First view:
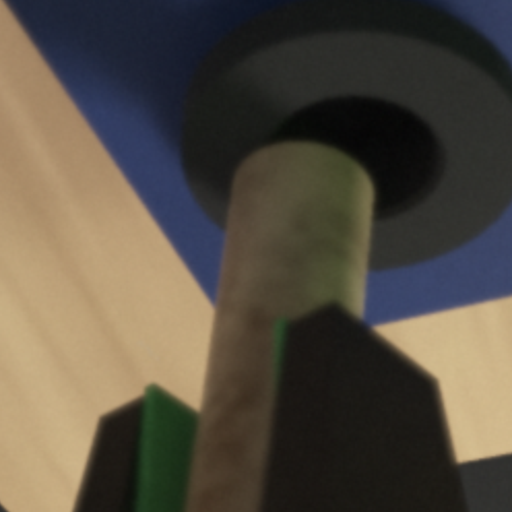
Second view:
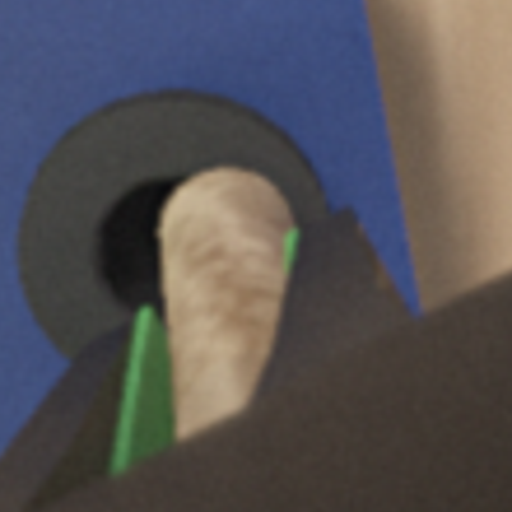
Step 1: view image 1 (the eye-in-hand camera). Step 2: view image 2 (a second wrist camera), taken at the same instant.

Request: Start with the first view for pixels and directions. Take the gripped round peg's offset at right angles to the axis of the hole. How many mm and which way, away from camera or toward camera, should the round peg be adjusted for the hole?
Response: 2.7 mm toward the camera.
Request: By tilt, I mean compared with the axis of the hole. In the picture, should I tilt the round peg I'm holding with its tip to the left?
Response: Yes
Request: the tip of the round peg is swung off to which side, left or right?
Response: right
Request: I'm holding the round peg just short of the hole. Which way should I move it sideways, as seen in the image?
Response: Right.
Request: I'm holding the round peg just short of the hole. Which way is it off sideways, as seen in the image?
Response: Left.
